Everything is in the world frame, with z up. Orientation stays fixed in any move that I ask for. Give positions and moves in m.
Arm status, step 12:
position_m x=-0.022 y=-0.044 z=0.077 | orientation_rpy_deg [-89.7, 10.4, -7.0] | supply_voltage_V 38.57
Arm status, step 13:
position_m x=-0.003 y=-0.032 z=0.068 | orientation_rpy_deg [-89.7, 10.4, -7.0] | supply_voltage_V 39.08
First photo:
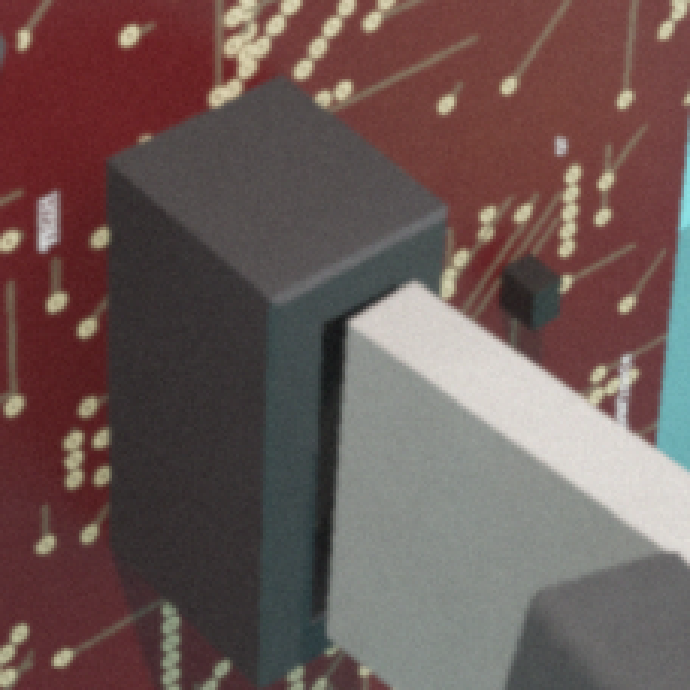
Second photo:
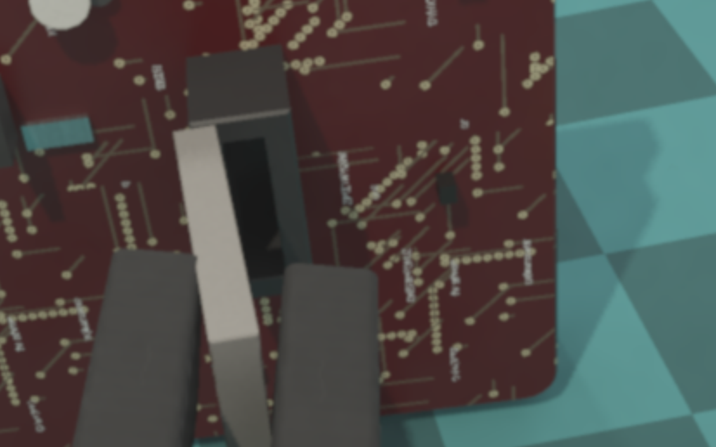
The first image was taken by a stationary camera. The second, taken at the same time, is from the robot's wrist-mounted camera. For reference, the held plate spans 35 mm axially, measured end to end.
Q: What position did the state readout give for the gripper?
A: x=-0.003 y=-0.032 z=0.068
